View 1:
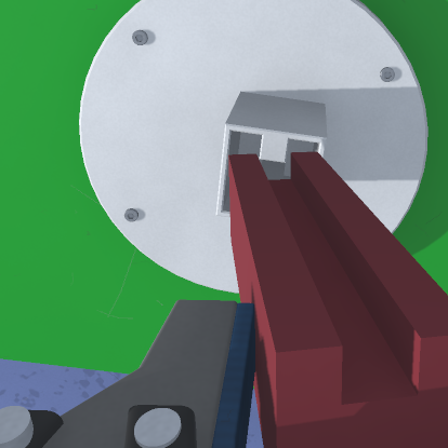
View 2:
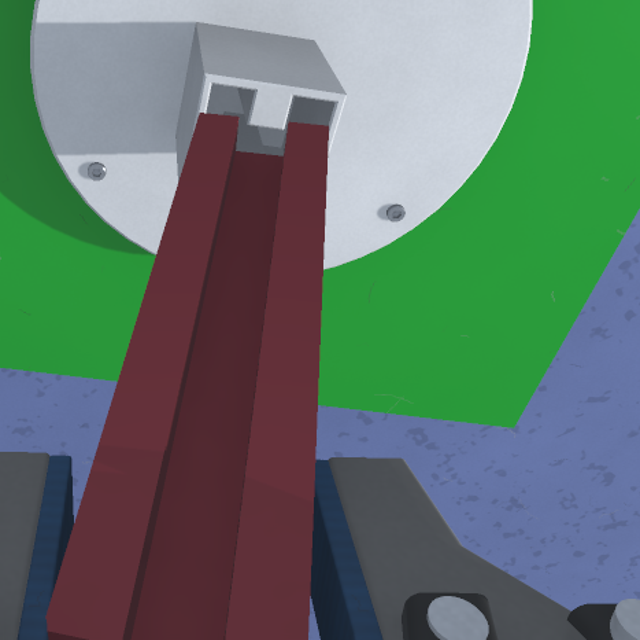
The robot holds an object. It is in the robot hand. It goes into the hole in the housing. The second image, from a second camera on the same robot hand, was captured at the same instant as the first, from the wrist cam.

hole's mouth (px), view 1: (270, 178)
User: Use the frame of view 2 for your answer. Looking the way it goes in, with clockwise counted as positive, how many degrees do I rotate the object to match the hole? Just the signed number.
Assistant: +7
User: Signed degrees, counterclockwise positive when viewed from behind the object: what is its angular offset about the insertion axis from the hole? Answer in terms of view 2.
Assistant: +7
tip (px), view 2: (257, 173)
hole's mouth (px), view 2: (259, 151)
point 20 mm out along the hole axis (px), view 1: (264, 211)
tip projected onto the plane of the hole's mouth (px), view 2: (251, 149)
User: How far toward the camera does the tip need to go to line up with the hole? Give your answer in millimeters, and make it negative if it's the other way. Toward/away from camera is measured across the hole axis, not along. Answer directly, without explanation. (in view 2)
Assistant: -1.0
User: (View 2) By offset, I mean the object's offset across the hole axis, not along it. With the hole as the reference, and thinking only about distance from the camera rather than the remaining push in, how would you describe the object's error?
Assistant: Closer to the camera than the target
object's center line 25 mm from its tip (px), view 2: (242, 263)
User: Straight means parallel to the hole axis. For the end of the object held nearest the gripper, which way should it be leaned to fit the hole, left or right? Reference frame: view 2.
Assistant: right
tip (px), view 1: (274, 195)
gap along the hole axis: 10.2 mm
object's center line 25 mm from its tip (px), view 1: (289, 230)
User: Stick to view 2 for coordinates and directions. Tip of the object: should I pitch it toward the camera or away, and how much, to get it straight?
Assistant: Away, 4°
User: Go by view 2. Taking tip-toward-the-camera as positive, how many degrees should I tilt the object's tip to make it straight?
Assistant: -4 degrees
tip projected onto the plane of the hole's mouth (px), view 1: (276, 179)
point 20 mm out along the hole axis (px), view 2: (273, 202)
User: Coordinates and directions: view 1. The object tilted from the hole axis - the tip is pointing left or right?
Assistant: left
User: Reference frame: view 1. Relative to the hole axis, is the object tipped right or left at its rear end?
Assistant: right
